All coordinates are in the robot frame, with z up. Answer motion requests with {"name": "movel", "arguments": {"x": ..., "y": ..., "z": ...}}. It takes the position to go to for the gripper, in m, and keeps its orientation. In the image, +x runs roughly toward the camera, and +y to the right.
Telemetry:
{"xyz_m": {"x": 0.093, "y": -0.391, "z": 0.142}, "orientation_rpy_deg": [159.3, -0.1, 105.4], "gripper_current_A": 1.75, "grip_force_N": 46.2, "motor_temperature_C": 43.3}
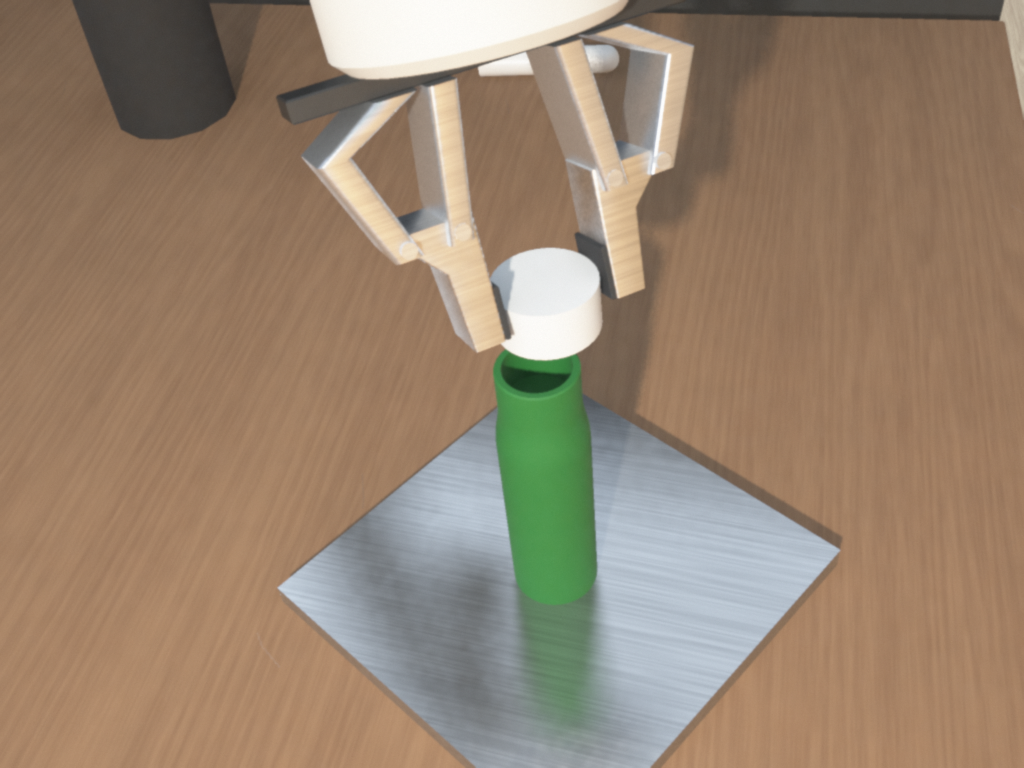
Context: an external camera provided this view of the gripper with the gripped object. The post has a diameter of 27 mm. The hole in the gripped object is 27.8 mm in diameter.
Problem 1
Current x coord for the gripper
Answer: 0.093 m
